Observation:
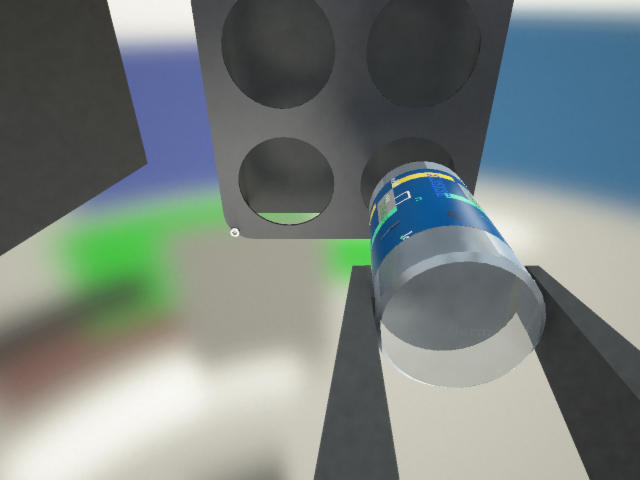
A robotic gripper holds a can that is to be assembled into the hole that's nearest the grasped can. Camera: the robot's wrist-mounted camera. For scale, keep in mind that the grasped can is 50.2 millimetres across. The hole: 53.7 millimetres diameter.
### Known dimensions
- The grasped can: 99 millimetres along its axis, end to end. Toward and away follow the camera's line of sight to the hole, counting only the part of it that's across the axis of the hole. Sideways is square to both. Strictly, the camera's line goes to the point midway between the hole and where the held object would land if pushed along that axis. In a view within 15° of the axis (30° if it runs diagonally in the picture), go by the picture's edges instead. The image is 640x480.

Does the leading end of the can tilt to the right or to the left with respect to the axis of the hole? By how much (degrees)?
Right, 1°
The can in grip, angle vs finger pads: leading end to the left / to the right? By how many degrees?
Right, 4°
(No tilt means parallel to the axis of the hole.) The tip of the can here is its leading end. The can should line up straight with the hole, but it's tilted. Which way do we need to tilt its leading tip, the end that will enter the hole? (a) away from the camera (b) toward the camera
b
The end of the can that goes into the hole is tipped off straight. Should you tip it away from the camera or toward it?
toward
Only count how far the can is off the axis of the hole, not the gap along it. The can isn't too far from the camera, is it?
Yes, it is.
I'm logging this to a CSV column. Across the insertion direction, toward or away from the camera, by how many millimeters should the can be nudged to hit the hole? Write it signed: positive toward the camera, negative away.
3.4
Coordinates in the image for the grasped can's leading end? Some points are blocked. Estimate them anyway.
(418, 208)
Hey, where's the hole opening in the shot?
(408, 184)
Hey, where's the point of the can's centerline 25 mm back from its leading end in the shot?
(424, 228)
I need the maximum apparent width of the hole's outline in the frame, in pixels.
98 px
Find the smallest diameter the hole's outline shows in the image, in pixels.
86 px
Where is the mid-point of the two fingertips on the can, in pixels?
(441, 280)
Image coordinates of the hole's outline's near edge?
(391, 142)
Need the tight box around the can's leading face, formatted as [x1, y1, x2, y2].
[373, 164, 464, 248]
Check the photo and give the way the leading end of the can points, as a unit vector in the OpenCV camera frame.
[0.07, -0.43, 0.90]
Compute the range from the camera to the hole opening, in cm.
23.3 cm
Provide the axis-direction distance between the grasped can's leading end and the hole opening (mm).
23.5 mm
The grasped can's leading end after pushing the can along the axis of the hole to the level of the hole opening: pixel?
(410, 189)
